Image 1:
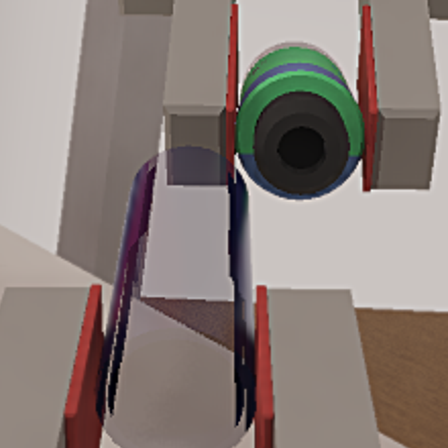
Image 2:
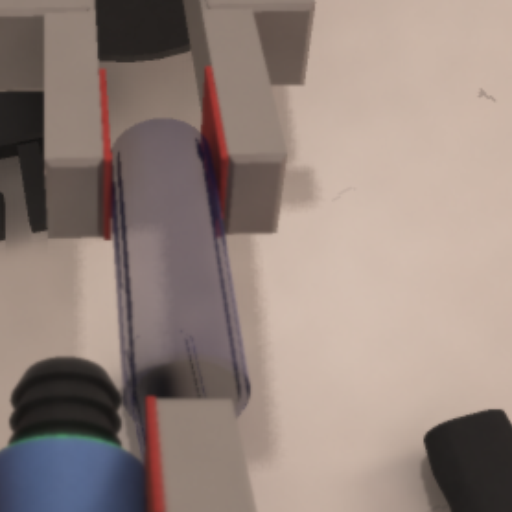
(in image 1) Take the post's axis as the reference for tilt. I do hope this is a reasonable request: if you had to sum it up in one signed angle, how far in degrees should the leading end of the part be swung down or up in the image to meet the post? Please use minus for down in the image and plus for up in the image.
-11.5°
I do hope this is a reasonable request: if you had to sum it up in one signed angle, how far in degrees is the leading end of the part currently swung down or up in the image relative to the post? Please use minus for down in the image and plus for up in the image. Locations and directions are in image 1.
+11.5°
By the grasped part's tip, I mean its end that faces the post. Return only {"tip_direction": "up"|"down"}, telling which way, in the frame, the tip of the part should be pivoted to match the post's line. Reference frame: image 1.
{"tip_direction": "down"}
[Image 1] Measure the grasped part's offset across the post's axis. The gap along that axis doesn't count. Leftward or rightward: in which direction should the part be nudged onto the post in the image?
Rightward
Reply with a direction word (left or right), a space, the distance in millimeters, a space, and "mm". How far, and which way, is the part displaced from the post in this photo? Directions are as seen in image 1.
left 15 mm
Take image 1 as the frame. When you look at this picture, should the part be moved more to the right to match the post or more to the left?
right
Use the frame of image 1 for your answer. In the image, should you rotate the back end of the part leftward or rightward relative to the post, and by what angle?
Leftward, 1.8°
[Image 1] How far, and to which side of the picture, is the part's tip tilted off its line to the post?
1.8° to the left
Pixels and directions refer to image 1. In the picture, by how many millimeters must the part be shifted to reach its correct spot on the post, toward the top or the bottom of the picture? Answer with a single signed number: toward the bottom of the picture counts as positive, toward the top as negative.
-7 mm
